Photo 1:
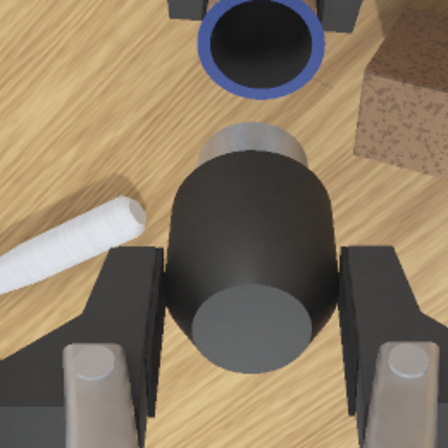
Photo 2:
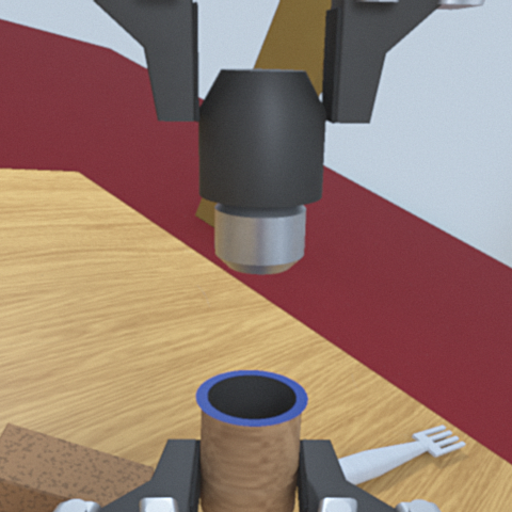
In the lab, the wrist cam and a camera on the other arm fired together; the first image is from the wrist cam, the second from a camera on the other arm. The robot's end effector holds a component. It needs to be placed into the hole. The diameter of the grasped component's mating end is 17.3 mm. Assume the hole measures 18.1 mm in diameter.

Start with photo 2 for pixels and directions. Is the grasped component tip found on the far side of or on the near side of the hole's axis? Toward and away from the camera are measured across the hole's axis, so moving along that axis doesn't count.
far side

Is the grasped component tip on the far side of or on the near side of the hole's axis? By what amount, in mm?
5.8 mm to the far side

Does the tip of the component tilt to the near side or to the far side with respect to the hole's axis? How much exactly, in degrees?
0.4 deg to the near side

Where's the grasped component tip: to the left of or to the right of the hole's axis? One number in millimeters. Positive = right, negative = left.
0.4
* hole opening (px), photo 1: [261, 45]
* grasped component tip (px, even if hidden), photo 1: [252, 158]
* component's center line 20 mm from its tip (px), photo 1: [251, 243]
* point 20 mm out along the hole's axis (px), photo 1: [259, 106]
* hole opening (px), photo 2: [252, 396]
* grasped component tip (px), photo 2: [259, 264]
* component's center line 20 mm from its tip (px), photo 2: [261, 162]
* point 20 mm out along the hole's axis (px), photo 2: [255, 303]
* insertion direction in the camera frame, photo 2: [-0.04, 0.94, 0.34]
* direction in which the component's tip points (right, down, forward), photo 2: [-0.02, 0.94, 0.34]
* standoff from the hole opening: 26.0 mm
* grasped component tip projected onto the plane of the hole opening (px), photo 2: [254, 382]
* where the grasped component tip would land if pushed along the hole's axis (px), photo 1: [255, 72]
